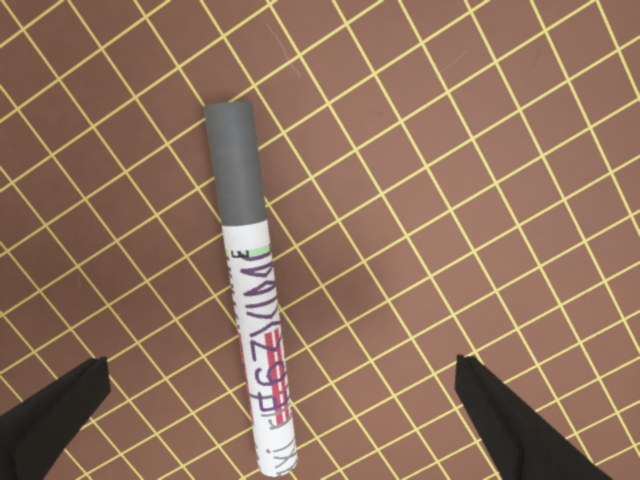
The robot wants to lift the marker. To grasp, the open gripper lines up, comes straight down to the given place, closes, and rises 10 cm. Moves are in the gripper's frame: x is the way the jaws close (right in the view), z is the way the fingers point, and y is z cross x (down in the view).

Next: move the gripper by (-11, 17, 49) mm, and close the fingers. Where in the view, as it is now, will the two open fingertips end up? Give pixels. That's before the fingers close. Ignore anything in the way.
(144, 347) and (385, 345)

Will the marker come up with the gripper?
Yes

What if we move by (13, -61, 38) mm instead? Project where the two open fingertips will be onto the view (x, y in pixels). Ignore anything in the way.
(181, 138) and (471, 136)

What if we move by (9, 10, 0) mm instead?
(146, 407) and (484, 405)
